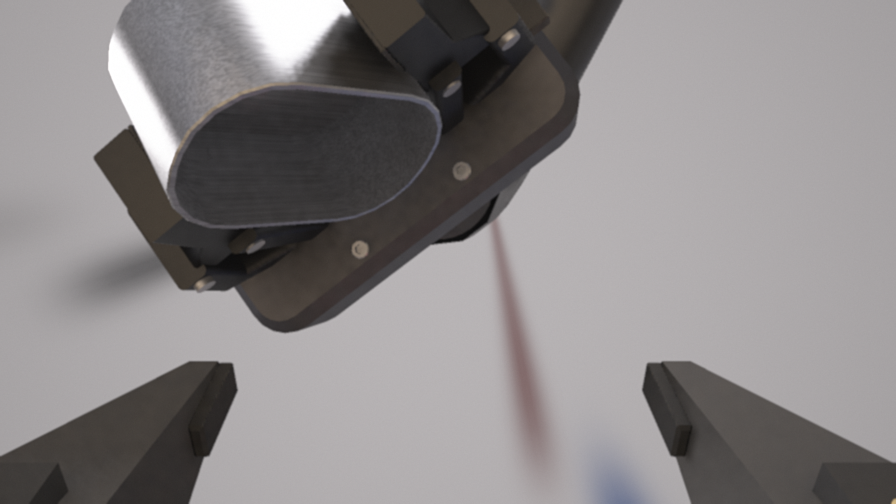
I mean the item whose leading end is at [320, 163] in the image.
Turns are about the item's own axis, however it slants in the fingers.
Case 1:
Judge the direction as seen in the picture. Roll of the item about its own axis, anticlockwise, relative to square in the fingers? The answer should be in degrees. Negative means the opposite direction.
+30
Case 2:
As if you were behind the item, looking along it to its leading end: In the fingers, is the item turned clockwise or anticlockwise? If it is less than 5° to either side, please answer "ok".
Clockwise
